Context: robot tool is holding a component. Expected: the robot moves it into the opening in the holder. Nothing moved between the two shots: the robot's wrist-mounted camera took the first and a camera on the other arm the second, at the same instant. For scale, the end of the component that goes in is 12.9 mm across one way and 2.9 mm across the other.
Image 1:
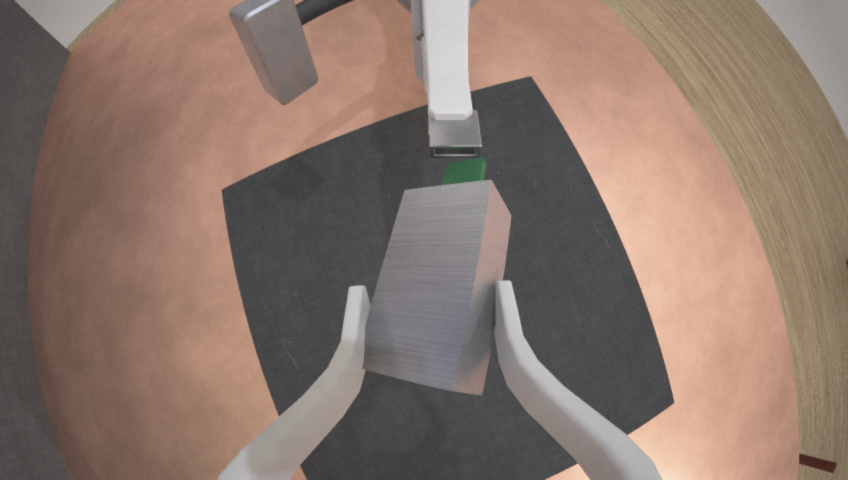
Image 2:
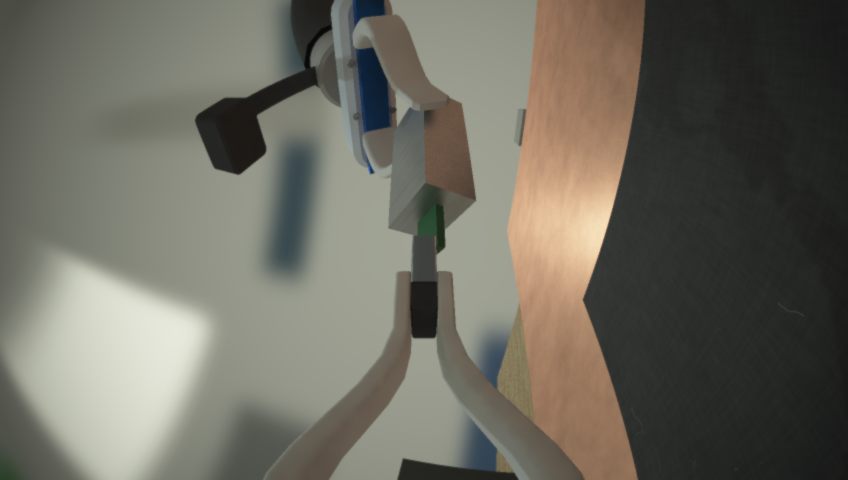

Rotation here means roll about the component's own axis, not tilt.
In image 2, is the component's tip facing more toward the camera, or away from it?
toward
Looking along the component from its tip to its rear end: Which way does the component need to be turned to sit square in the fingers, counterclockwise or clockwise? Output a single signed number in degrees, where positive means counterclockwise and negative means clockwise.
28
